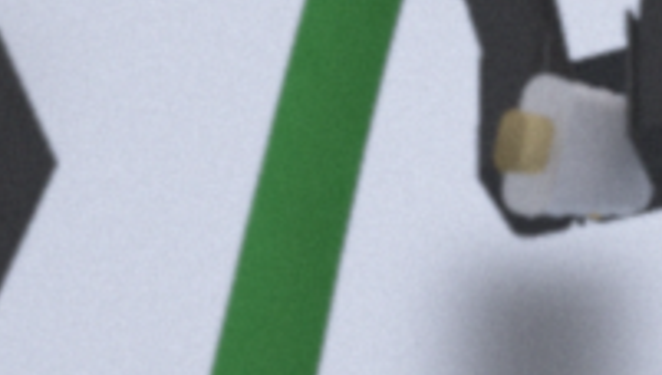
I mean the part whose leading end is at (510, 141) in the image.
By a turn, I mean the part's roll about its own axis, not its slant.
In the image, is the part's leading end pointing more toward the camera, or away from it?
Toward
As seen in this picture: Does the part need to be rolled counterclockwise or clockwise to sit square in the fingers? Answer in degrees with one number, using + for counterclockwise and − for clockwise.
24.8
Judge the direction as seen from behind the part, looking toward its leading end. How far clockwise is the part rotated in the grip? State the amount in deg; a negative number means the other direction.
-24.8
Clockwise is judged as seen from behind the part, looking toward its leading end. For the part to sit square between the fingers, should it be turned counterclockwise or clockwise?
Clockwise
